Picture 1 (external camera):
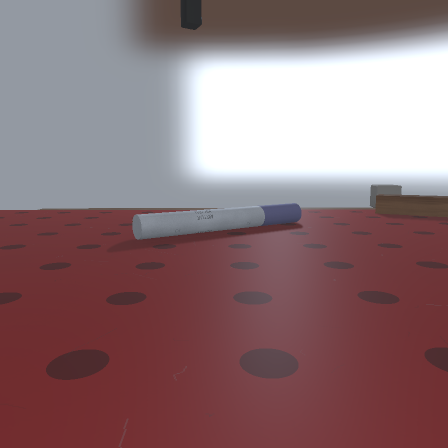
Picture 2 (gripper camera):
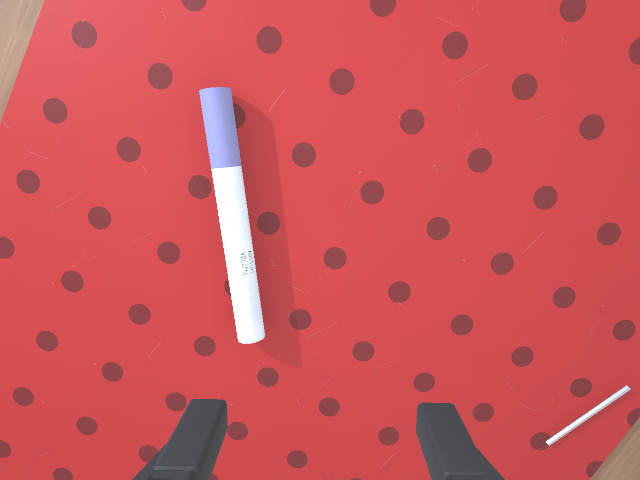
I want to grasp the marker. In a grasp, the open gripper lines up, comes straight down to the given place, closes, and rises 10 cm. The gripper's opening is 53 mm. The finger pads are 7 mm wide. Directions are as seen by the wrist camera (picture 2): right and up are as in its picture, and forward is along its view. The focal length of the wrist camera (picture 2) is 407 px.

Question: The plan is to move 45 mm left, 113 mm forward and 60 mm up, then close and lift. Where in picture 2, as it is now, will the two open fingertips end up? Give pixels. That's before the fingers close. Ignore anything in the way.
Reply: (192, 220) and (287, 221)

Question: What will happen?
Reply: It's held firmly, and lifts cleanly.
